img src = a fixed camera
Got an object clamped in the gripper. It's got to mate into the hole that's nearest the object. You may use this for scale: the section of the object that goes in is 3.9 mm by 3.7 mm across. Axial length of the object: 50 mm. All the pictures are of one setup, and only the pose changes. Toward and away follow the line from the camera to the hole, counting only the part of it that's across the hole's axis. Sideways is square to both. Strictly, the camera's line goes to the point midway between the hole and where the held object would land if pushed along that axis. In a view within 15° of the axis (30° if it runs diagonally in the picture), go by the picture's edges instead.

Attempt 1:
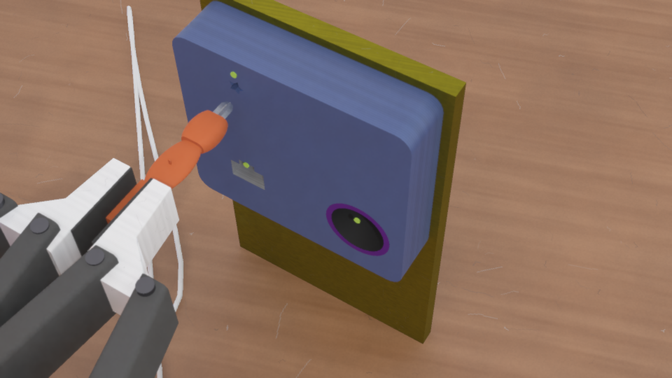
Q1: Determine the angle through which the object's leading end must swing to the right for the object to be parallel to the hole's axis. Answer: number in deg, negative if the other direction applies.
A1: 0

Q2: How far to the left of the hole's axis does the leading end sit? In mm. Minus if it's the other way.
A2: -1.9

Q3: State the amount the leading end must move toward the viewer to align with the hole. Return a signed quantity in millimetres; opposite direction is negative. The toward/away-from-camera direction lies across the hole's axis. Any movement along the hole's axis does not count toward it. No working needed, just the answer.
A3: 3.6

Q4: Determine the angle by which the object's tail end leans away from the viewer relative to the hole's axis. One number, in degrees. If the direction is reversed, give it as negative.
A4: 0

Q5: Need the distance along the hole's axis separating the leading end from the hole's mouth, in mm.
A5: 3.2

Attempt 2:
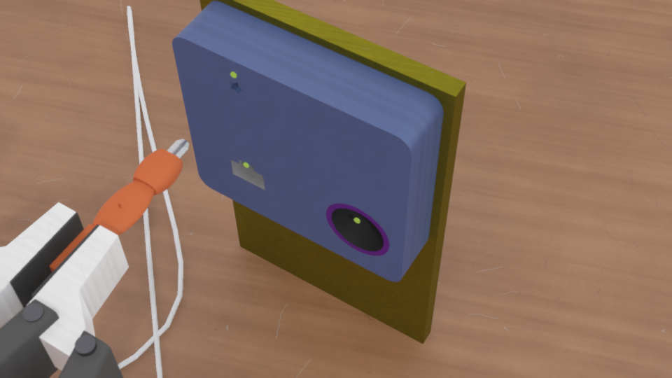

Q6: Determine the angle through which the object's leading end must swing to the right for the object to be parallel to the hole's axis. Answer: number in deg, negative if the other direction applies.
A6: 0

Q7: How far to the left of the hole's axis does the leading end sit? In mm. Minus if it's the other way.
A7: 0.0

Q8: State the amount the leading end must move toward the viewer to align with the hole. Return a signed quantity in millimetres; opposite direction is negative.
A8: 0.0

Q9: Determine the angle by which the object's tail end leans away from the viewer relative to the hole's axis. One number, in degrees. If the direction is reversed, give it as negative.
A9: 0

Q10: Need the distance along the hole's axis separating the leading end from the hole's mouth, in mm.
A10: 23.1
